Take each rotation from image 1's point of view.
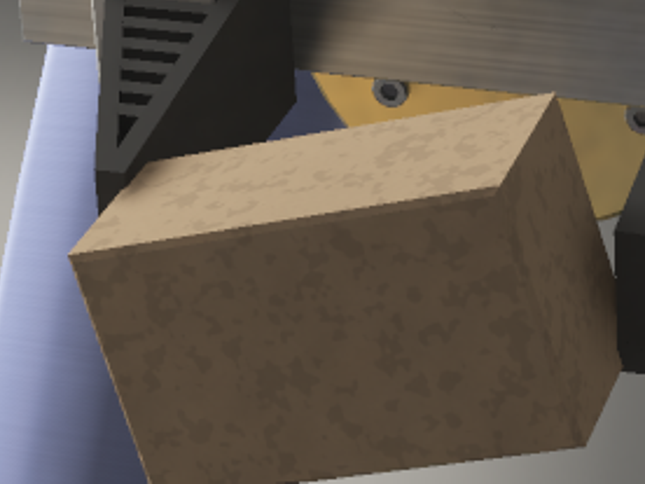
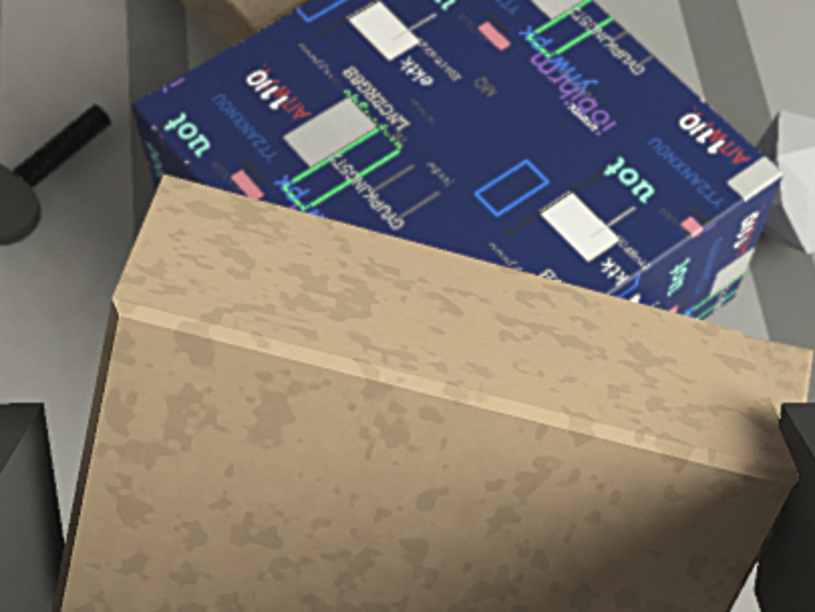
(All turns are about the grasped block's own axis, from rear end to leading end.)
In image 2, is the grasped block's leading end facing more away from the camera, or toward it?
Away

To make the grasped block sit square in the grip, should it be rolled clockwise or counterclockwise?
Clockwise
